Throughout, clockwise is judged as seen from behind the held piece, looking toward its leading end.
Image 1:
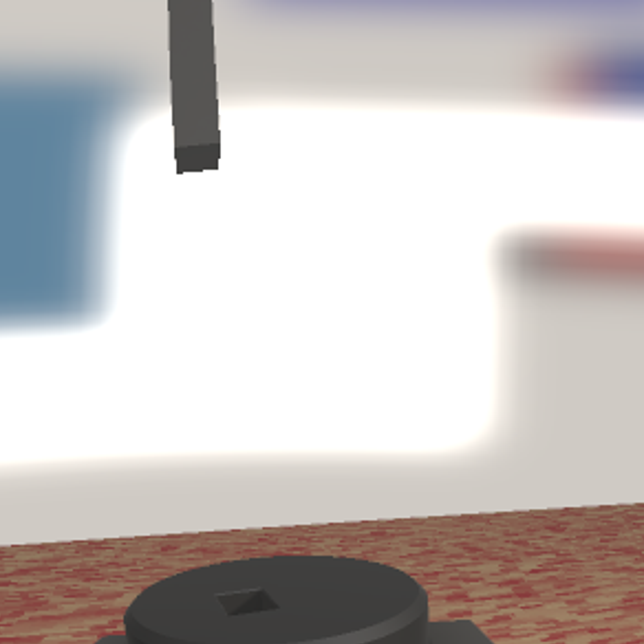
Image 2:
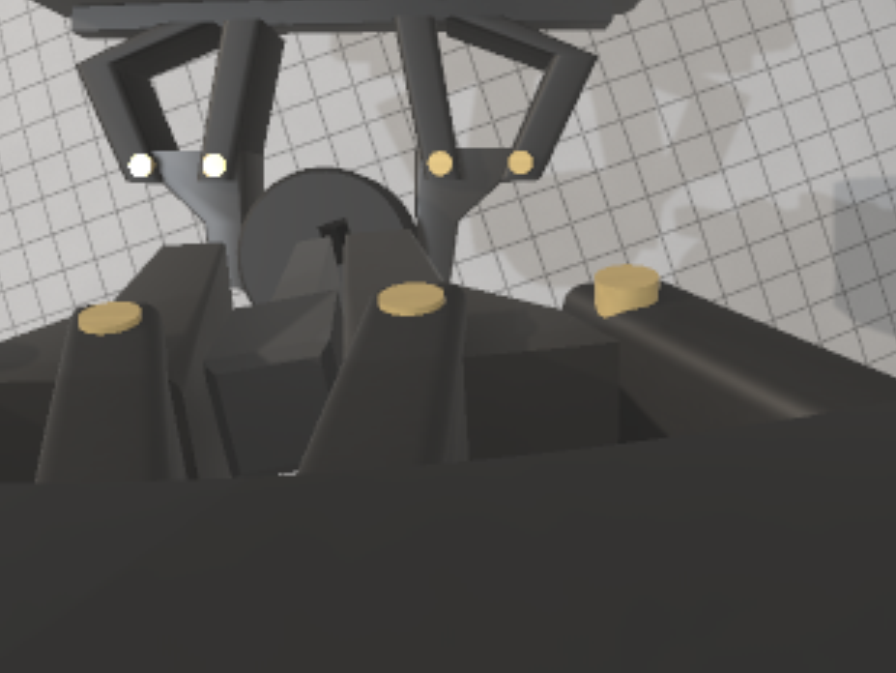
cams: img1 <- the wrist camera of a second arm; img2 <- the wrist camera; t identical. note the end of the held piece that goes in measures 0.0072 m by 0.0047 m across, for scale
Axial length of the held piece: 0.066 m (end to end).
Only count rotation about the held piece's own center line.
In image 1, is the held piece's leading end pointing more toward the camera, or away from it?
Toward
